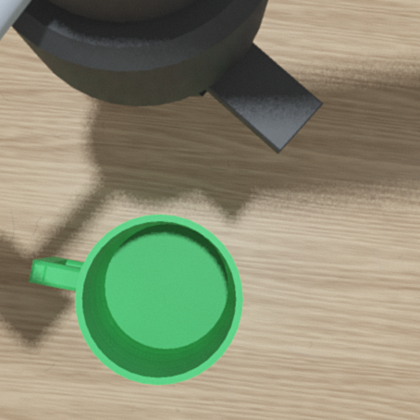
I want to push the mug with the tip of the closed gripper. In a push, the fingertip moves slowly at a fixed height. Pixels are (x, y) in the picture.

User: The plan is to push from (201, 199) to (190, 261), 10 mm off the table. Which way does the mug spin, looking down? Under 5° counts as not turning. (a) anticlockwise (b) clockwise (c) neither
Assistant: b

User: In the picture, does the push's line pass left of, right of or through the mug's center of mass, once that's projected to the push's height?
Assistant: Right of it

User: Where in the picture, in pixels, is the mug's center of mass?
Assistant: (154, 288)

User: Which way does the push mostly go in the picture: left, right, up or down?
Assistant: down
